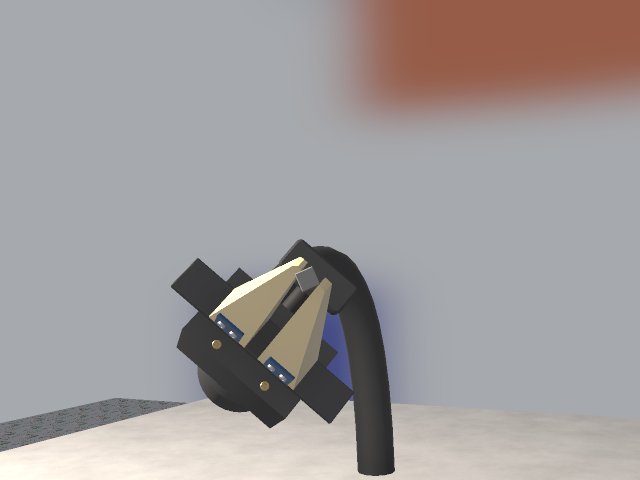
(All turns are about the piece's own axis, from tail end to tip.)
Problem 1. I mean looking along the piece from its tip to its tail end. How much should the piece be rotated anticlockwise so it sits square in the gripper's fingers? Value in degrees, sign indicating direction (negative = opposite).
25.8

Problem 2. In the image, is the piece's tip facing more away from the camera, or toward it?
toward

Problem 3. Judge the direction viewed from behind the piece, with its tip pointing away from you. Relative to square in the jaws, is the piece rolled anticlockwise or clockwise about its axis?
anticlockwise

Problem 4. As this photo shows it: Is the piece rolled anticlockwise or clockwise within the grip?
clockwise
